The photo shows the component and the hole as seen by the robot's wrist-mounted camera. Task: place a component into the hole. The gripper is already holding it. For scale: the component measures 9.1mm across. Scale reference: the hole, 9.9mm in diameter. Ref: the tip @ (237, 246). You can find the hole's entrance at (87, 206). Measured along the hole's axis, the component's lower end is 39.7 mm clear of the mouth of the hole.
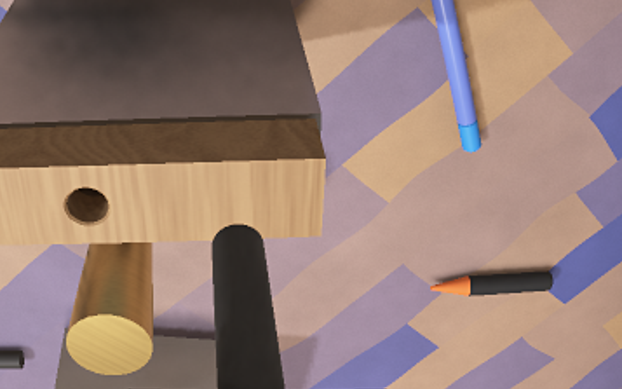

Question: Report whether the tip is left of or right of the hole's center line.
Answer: right
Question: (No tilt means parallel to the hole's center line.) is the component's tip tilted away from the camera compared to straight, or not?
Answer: yes
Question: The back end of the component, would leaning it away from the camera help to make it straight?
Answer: Yes
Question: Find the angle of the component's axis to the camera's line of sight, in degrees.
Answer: 32°
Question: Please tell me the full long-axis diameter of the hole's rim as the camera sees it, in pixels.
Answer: 43 px
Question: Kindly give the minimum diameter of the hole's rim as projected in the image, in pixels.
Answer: 34 px
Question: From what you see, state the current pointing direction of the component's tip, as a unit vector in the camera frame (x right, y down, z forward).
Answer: [-0.07, -0.43, 0.90]
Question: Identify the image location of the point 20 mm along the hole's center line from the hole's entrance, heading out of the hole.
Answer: (76, 262)
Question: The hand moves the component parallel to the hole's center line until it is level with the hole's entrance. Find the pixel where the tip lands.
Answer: (230, 131)
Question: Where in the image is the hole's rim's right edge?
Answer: (108, 208)
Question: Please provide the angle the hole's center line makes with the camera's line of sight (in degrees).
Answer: 36°
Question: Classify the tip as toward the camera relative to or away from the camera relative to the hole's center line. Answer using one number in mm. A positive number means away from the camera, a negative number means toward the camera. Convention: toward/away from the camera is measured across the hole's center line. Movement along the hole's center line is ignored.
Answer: -23.4
